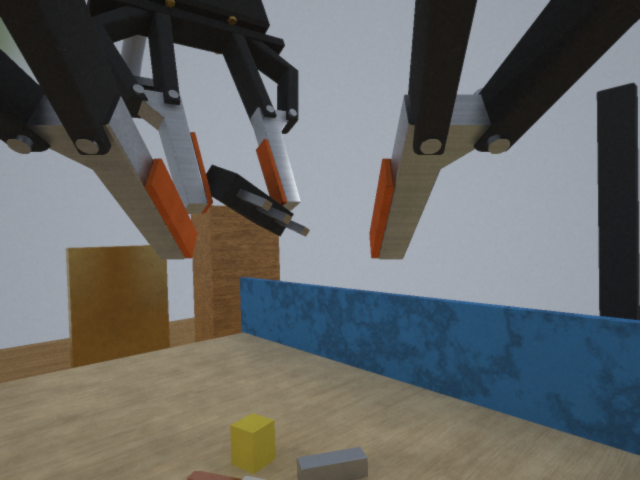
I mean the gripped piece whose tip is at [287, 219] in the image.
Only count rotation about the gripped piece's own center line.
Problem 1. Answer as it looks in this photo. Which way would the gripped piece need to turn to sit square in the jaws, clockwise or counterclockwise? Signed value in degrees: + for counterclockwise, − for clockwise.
+31

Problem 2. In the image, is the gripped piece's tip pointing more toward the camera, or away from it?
toward

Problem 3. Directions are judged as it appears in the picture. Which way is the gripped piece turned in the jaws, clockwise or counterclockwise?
clockwise
